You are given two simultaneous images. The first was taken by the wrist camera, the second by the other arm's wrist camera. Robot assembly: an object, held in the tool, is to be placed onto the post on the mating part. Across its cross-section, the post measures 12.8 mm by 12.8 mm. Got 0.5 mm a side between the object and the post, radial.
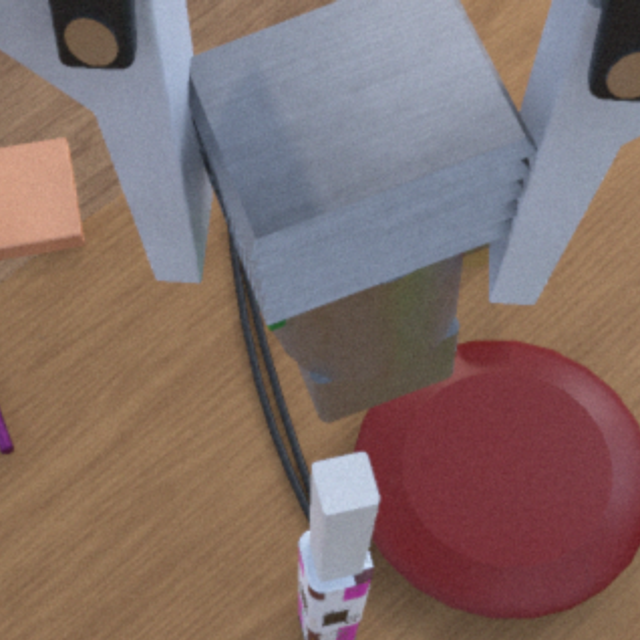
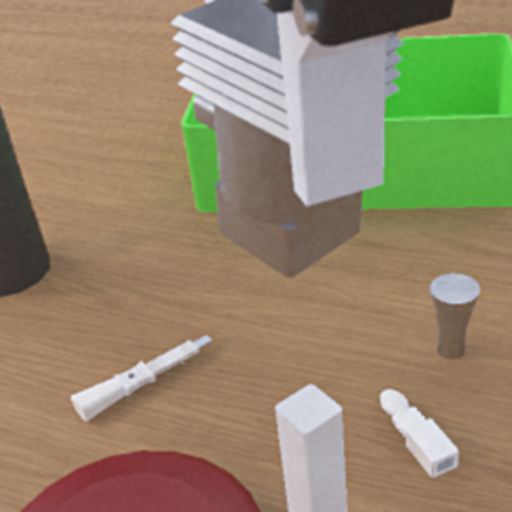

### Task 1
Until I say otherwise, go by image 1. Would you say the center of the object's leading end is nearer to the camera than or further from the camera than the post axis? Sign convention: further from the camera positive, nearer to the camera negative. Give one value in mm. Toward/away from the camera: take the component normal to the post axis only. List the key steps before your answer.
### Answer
Image 1: lower end at (364, 342), post at (345, 483)
Image 2: lower end at (289, 231), post at (308, 408)
Let g be the gap along the axis, d the offset away from image 1's camera, and s the offset to the right in image 1
s ≈ 0.1 mm
In image 1 it looks 22.2 mm out along the axis: 0.4 g + 0.92 d = 22.2
In image 2 it looks 37.6 mm out along the axis: 0.69 g - 0.18 d + 0.7 s = 37.6
Solving: g = 54.5 mm, d = 0.4 mm
Answer: 0.4
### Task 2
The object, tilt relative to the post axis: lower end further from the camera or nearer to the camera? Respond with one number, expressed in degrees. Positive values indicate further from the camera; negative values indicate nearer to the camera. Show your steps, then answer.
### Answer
Lower end at (364, 342)
30 mm back along its center line: (355, 212)
If it were straight, that would be at (381, 206)
The difference has a component of 7.4 px nearer to the camera
At about 6.77 px/mm, that's 7.4 / 6.77 = 1.1 mm
Its upper end leans asin(1.1 / 30) = 2° that way, so its lower end points further from the camera
Answer: 2
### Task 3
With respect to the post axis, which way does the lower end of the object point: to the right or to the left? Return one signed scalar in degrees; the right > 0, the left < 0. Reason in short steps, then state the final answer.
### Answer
Lower end at (364, 342)
30 mm back along its center line: (355, 212)
If it were straight, that would be at (381, 206)
The difference has a component of 24.9 px to the left
At about 8.03 px/mm, that's 24.9 / 8.03 = 3.1 mm
Its upper end leans asin(3.1 / 30) = 6° that way, so its lower end points to the right
Answer: 6
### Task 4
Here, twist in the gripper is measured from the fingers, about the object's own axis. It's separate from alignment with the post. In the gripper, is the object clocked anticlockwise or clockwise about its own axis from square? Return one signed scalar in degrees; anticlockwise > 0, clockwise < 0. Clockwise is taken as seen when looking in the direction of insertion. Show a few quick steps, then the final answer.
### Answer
Across its lower end, its midline runs from (298, 367) to (430, 317)
Square in the fingers, that would run from (294, 341) to (435, 343)
So it's rolled about 24° anticlockwise
Answer: 24
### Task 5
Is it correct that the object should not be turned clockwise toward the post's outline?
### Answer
No
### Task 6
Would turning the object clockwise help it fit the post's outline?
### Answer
Yes.
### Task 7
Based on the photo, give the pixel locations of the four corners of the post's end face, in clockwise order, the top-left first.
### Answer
(310, 463), (366, 450), (381, 503), (324, 515)
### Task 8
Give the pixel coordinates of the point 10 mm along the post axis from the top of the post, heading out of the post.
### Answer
(348, 463)
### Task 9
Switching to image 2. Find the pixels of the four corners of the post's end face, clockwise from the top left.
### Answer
(273, 407), (311, 383), (343, 409), (305, 434)
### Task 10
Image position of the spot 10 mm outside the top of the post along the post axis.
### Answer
(305, 380)
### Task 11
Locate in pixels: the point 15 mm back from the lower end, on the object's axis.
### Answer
(288, 173)
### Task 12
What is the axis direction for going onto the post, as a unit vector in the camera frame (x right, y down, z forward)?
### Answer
[0.09, 0.79, 0.61]
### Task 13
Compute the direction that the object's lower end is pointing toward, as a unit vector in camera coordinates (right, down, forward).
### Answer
[0.03, 0.73, 0.68]
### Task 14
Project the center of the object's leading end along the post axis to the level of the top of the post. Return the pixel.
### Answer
(306, 408)
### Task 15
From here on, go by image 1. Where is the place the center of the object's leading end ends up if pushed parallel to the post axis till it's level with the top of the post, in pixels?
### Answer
(346, 481)
